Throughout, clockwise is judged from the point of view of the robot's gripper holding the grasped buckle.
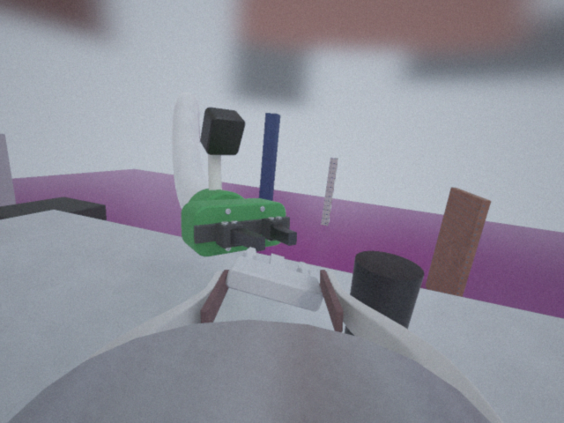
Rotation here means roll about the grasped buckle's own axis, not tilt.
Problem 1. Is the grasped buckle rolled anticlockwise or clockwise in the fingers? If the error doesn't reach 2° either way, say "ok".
Clockwise
